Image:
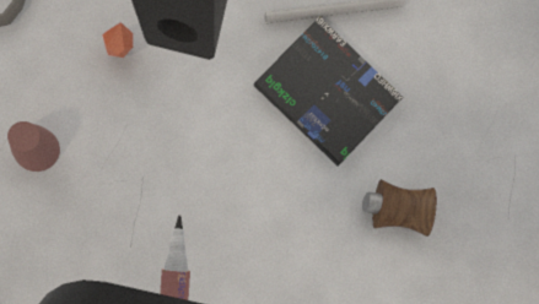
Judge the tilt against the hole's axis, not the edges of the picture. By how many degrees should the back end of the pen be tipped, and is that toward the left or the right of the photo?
9°, toward the left.
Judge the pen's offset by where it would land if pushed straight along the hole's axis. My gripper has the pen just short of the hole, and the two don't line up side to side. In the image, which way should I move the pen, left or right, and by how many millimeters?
Left, 11 mm
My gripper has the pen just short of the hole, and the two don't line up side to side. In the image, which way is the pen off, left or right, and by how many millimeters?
Right, 11 mm
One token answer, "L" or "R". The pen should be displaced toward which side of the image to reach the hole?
L
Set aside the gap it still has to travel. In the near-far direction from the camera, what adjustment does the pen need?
Move it nearer the camera.
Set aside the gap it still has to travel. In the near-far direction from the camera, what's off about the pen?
It's too far from the camera.
